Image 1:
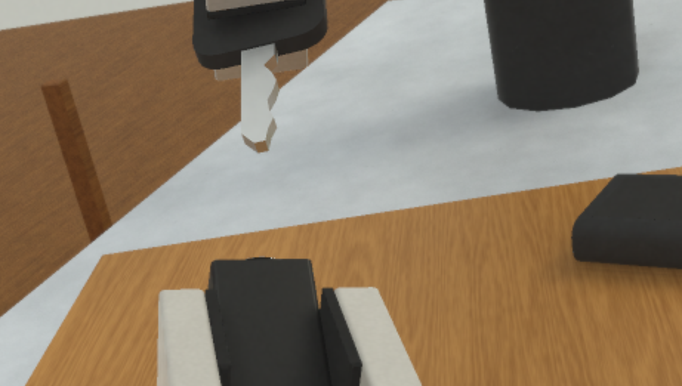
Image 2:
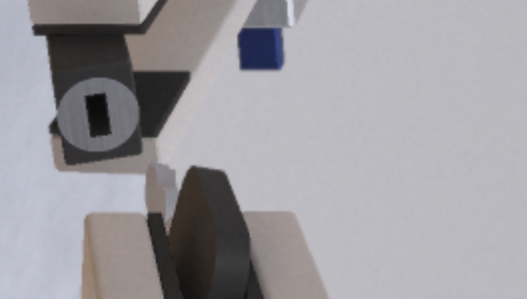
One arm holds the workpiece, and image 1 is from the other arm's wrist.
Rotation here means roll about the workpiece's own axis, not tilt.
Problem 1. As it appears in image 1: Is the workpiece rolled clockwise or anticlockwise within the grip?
Anticlockwise
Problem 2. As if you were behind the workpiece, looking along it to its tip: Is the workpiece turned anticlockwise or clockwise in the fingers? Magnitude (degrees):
Clockwise, 10°
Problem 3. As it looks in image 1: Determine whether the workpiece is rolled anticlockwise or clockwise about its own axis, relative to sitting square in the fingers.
Anticlockwise
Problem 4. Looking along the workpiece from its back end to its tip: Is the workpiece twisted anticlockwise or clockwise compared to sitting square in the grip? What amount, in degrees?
Clockwise, 10°
